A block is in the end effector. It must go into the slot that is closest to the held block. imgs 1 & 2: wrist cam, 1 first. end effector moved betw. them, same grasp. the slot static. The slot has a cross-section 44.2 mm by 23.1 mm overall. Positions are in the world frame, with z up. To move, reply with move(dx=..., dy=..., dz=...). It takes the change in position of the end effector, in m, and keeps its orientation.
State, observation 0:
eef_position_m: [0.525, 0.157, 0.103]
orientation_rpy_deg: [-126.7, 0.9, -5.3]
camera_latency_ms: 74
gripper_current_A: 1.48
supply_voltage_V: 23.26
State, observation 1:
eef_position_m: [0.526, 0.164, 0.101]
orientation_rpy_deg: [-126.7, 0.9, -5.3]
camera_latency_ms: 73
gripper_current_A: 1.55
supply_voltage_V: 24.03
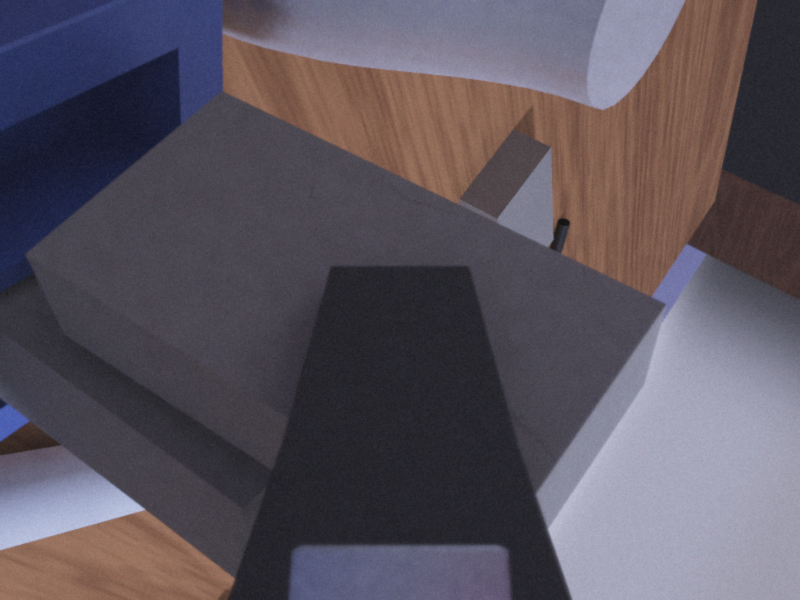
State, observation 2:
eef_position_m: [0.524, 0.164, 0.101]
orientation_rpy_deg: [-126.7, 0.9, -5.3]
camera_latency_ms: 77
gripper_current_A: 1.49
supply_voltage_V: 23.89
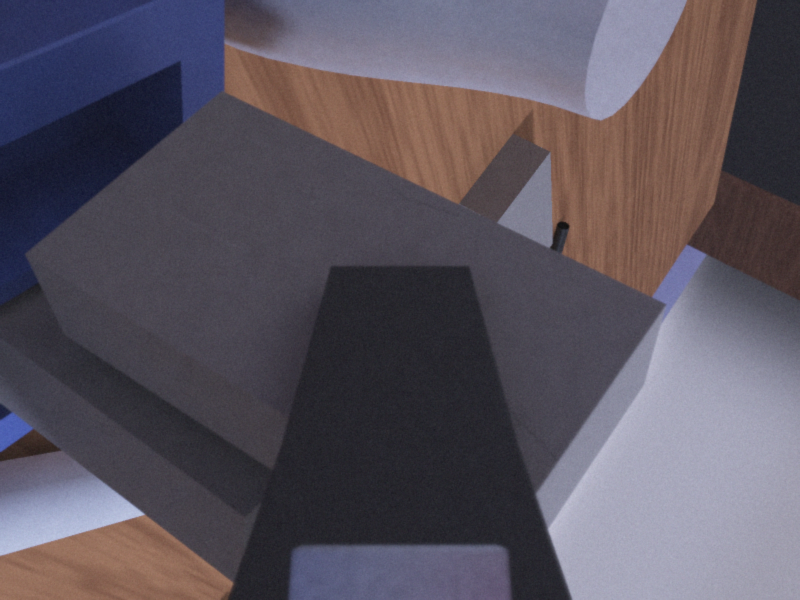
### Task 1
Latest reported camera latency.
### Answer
77 ms
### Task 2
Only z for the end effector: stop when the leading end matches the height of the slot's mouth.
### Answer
move(dx=0.000, dy=0.000, dz=-0.013)
